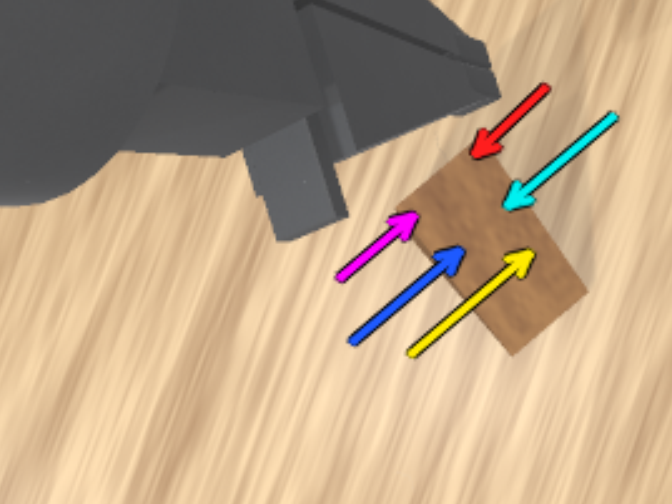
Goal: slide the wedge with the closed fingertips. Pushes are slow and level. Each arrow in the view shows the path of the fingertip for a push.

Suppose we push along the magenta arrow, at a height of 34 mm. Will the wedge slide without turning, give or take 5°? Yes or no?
No
